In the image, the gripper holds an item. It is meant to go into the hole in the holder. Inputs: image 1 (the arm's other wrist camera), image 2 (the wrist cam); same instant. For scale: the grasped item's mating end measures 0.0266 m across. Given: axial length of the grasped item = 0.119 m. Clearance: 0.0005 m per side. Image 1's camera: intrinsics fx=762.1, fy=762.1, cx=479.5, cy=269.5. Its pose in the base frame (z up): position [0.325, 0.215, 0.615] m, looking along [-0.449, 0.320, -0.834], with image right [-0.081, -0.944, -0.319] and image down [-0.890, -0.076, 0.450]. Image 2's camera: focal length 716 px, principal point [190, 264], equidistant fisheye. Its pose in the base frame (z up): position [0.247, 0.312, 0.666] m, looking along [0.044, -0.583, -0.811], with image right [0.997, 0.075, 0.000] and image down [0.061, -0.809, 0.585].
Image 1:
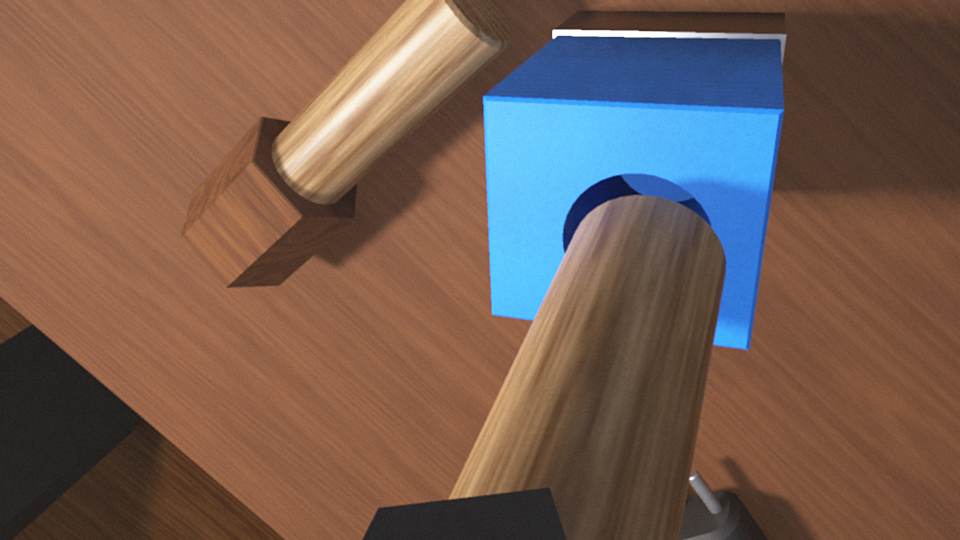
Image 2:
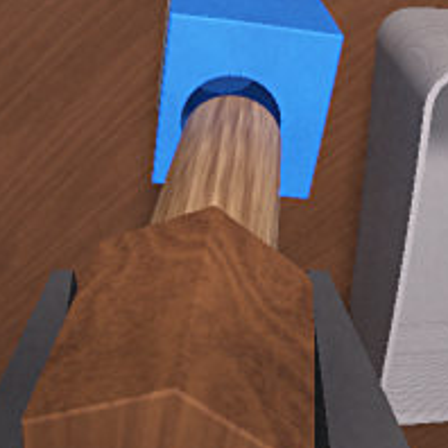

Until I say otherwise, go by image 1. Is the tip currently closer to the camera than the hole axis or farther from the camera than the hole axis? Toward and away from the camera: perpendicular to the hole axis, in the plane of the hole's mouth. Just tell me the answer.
closer
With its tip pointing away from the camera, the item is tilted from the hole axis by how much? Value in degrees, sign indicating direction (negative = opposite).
-8
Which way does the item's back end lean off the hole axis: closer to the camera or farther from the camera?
farther
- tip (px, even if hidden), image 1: [647, 258]
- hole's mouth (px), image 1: [636, 244]
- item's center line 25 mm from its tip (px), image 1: [617, 350]
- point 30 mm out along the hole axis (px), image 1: [606, 329]
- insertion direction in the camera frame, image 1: [0.32, -0.45, 0.83]
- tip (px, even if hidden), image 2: [232, 140]
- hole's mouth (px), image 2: [230, 122]
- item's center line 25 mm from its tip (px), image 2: [223, 181]
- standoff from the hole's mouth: 5.9 mm
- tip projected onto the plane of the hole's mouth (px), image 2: [230, 131]
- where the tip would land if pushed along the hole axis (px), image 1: [651, 244]
